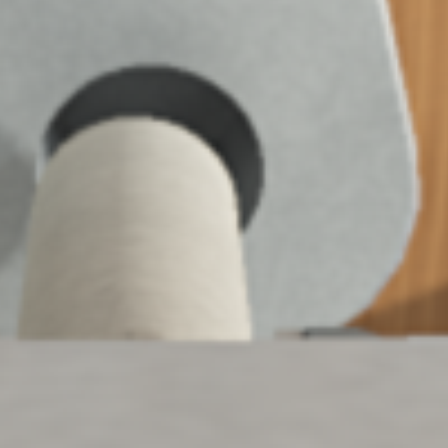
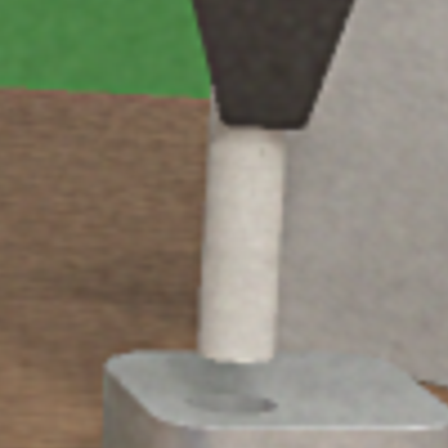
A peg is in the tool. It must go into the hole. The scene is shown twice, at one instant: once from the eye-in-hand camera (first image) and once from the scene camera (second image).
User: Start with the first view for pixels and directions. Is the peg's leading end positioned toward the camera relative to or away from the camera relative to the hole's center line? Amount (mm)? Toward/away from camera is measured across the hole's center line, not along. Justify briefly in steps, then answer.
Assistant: The first view: tip at x=134, y=214, hole at x=150, y=173
The second view: tip at x=235, y=353, hole at x=232, y=403
Let g be the gap along the axis, d the offset away from the first view's camera, and s the offset to the right in the first view
s ≈ -1.0 mm
In the first view it looks 2.5 mm out along the axis: 0.33 g + 0.94 d + 0.01 s = 2.5
In the second view it looks 8.0 mm out along the axis: 0.98 g - 0.01 d - 0.22 s = 8.0
Solving: g = 7.9 mm, d = -0.1 mm
So: 0.1 mm toward
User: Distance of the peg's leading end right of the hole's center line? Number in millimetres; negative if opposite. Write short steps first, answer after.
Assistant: Tip at x=134, y=214, hole at x=150, y=173
Gap along the axis ≈ 7.9 mm
Pushed straight in, it lands at x=134, y=171
Its miss has a component of 16.1 px left
Scale that way ≈ 15.69 px/mm
Offset = 16.1 / 15.69 = 1.0 mm
So: -1.0
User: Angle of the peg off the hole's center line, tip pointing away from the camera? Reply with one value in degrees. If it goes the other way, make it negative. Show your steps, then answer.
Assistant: Tip at x=134, y=214
10 mm back along its center line: x=134, y=275
If it were straight, that would be at x=134, y=275
The difference has a component of 0.0 px away from the camera
At about 16.32 px/mm, that's 0.0 / 16.32 = 0.0 mm
Its rear end leans asin(0.0 / 10) = 0° that way
So: 0
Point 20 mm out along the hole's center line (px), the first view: x=152, y=291
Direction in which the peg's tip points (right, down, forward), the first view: [0.00, -0.15, 0.99]
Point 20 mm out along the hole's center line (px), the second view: x=238, y=280
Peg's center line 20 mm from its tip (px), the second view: x=242, y=229
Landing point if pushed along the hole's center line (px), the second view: x=233, y=402
